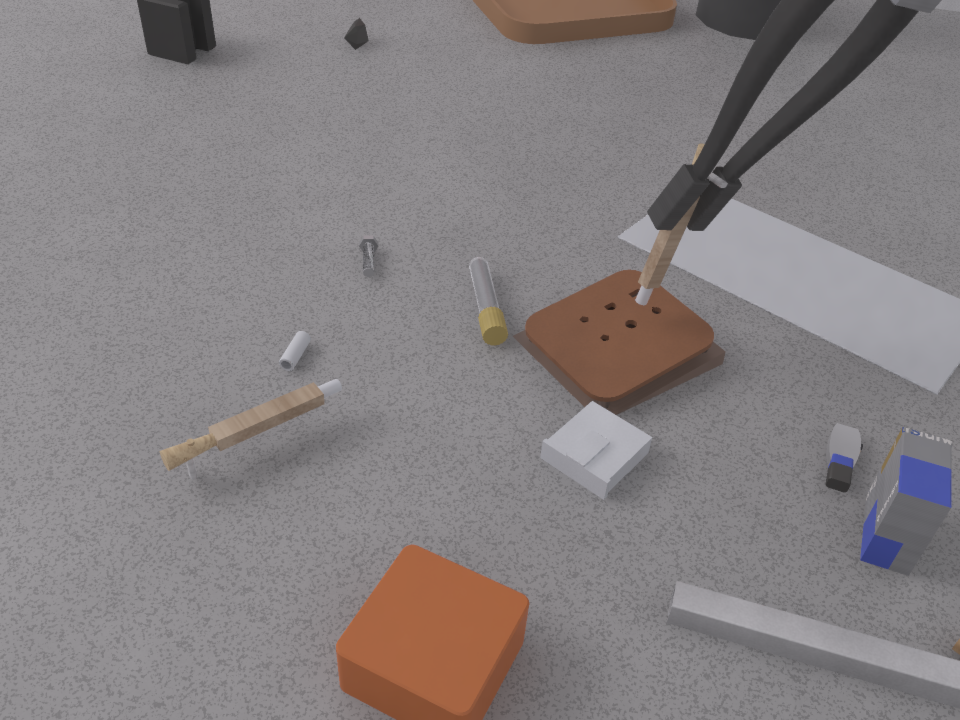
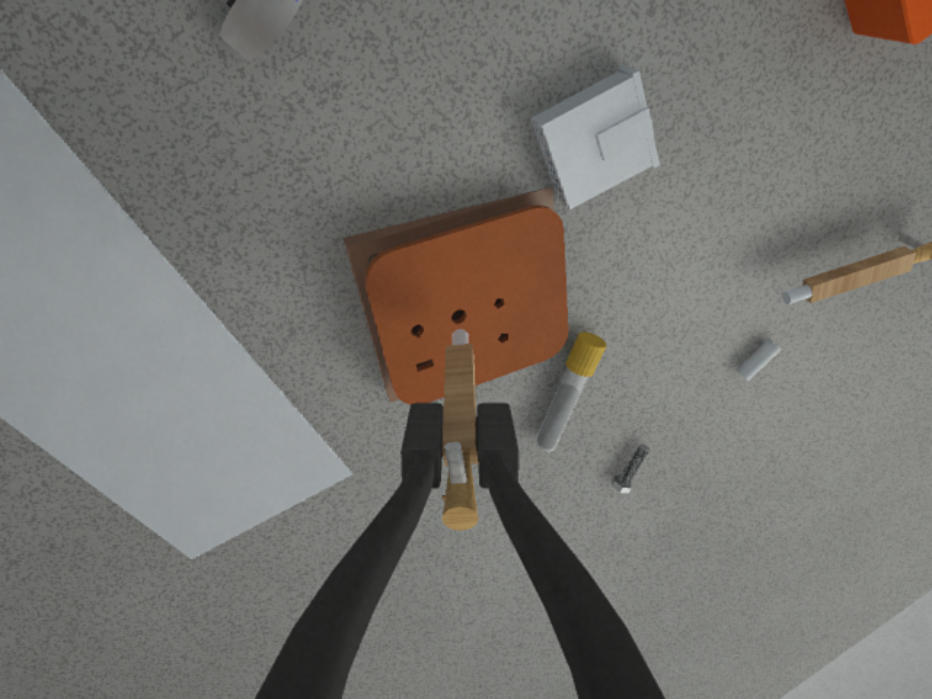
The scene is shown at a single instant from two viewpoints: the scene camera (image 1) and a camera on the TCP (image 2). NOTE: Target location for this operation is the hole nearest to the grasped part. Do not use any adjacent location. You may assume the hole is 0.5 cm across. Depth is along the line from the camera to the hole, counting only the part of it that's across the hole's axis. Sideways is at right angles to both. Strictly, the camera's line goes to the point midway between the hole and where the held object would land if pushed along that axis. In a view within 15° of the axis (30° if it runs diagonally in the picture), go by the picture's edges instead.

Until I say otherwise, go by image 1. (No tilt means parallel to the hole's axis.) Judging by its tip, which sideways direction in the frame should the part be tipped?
Right
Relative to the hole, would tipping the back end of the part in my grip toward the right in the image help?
No
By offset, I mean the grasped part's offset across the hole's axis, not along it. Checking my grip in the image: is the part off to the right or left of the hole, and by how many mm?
Right, 3.0 mm
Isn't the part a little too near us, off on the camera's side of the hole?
No
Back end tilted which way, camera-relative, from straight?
Away from the camera.
